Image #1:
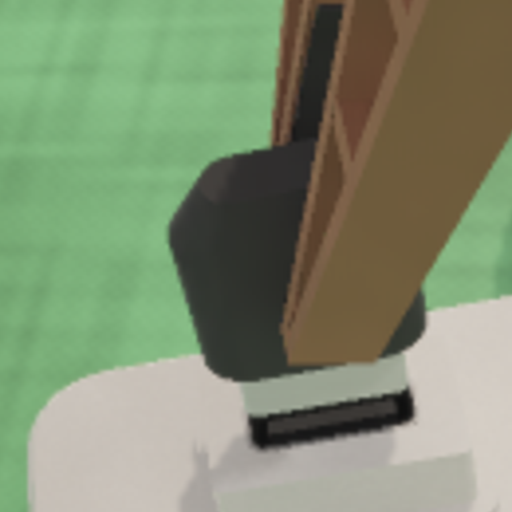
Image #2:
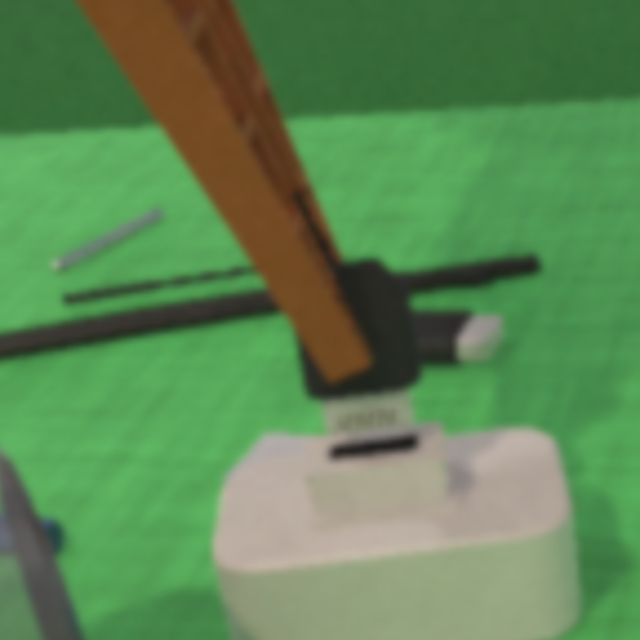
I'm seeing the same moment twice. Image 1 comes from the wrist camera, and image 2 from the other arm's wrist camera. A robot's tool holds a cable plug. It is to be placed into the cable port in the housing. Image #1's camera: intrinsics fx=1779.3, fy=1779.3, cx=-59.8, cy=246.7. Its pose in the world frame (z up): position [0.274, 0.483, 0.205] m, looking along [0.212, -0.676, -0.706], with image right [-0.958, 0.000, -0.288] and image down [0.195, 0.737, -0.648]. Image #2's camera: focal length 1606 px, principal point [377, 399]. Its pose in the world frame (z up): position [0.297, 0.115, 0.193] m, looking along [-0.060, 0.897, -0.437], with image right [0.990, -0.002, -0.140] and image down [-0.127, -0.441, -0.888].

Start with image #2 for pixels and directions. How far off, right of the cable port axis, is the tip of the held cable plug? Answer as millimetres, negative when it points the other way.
-0.1
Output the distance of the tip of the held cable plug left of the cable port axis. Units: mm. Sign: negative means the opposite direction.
0.1
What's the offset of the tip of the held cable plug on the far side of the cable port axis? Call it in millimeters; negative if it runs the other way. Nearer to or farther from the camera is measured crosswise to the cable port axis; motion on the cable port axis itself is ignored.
0.0
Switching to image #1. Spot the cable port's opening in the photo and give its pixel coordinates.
[330, 412]
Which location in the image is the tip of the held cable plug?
[324, 383]
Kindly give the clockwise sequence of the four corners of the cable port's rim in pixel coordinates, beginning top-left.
[245, 403], [407, 374], [418, 422], [252, 450]
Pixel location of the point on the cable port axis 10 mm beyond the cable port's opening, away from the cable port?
[316, 352]
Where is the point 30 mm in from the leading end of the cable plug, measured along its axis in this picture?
[277, 176]
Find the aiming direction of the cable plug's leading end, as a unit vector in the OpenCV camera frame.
[0.29, 0.65, 0.71]
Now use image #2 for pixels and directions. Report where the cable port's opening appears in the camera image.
[374, 447]
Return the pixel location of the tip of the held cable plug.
[369, 423]
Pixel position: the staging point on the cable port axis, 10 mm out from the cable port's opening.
[366, 399]
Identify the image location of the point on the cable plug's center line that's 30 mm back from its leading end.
[345, 271]
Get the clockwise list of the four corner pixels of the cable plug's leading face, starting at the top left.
[326, 422], [412, 411], [413, 425], [326, 436]
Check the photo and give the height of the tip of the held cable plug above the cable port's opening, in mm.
4.9 mm
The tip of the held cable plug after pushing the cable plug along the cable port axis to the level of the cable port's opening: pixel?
[373, 447]
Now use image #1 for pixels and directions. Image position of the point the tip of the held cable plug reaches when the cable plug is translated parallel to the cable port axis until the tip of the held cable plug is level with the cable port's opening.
[330, 412]
